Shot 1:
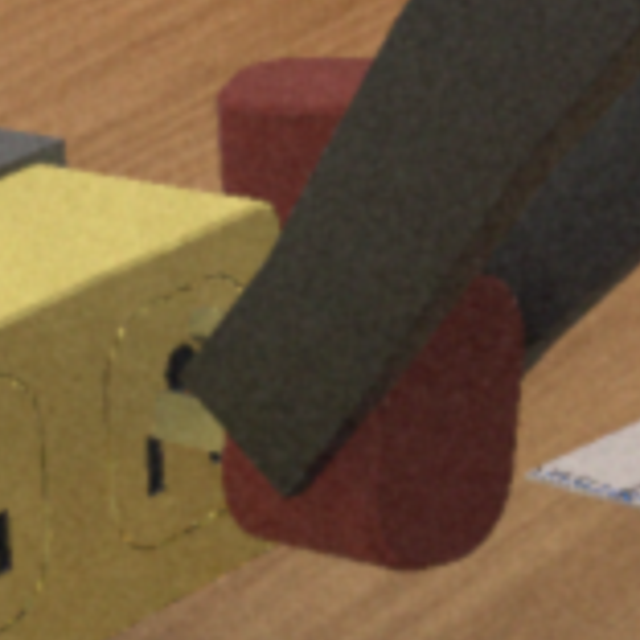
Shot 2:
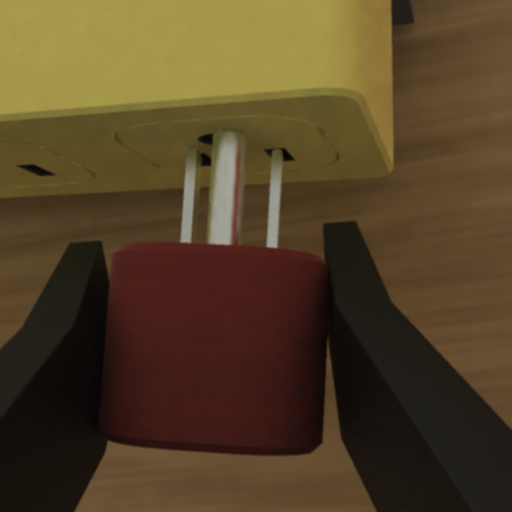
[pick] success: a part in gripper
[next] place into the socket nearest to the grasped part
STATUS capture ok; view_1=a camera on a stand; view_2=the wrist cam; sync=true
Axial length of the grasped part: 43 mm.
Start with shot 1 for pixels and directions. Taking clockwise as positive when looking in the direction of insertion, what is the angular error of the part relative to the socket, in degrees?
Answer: 11.8°
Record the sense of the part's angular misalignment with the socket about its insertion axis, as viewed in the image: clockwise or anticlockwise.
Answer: clockwise
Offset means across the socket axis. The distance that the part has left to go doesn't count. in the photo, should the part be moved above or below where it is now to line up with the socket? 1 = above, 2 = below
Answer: 2
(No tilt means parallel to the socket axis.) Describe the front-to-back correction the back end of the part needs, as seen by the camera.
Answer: Leaning away from the camera
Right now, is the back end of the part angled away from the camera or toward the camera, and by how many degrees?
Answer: Toward the camera, 2.8 degrees
